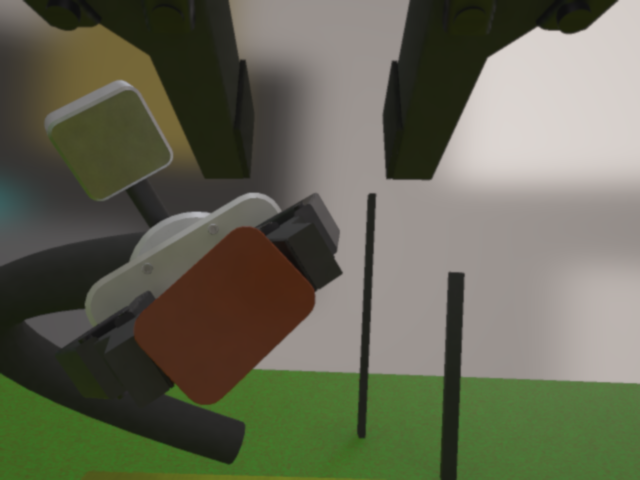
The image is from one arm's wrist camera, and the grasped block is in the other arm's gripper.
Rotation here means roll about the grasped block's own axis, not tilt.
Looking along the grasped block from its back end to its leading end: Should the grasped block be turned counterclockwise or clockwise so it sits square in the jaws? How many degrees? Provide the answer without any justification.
Counterclockwise, 10°

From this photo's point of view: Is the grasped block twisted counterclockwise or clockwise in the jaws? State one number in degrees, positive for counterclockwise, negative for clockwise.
10

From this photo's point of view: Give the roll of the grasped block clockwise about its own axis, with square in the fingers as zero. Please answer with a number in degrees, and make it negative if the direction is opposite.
-10

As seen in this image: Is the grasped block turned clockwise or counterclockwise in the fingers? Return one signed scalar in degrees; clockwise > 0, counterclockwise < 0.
-10
